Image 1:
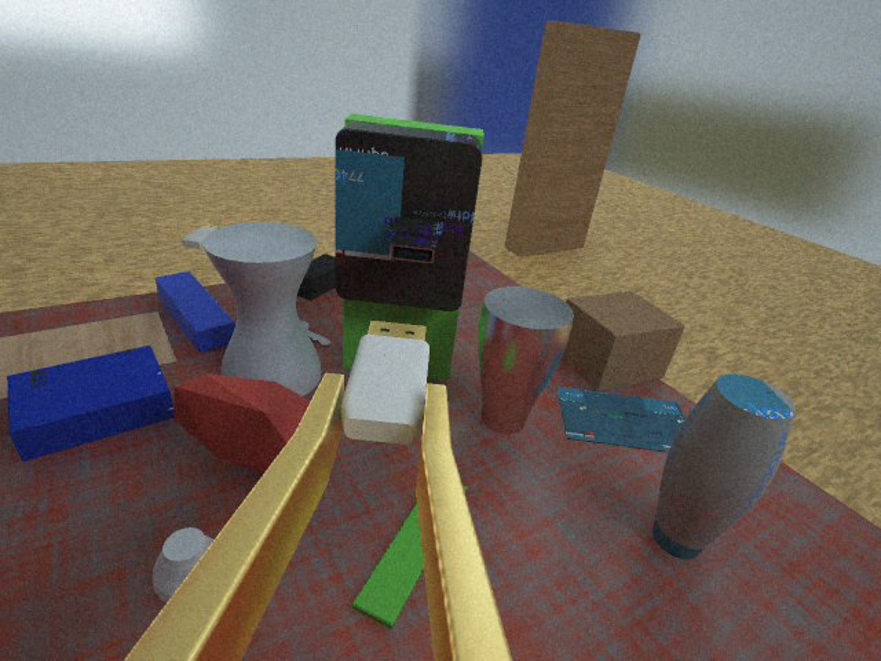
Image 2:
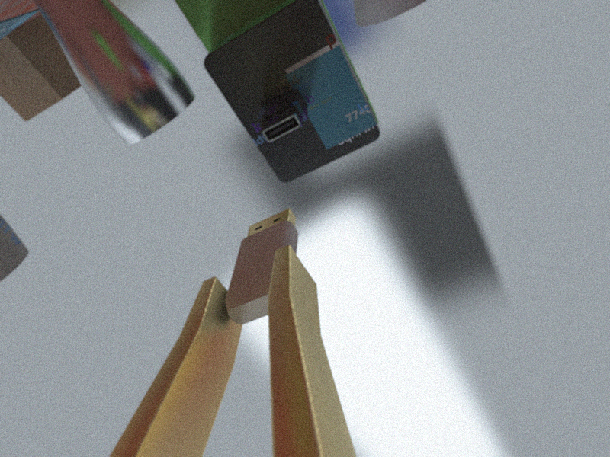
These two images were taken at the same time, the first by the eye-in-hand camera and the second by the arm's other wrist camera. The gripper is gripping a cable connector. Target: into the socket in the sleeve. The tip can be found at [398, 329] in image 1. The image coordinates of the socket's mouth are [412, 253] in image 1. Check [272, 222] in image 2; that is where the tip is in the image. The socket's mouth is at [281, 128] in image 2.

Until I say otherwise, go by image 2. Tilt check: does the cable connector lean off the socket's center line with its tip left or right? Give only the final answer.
Right
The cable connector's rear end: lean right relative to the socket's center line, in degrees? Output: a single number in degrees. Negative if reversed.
-2
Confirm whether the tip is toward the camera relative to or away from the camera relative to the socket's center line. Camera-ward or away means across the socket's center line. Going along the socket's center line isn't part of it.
Away
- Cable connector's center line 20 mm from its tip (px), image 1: [391, 364]
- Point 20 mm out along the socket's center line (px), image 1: [408, 270]
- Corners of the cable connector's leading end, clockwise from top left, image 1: [371, 319], [426, 325], [425, 339], [370, 333]
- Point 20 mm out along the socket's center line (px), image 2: [279, 144]
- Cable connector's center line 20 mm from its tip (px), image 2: [266, 252]
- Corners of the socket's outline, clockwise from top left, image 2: [263, 132], [294, 116], [299, 125], [269, 141]
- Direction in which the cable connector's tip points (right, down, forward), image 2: [0.04, -0.56, 0.83]
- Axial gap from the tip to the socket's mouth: 8.1 cm
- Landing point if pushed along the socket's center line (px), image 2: [282, 138]
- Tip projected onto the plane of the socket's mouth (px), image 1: [418, 244]
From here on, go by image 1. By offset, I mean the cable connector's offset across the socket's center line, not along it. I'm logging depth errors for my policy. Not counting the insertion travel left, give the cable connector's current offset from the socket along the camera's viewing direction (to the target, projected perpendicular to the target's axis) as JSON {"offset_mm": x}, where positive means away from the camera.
{"offset_mm": -5}
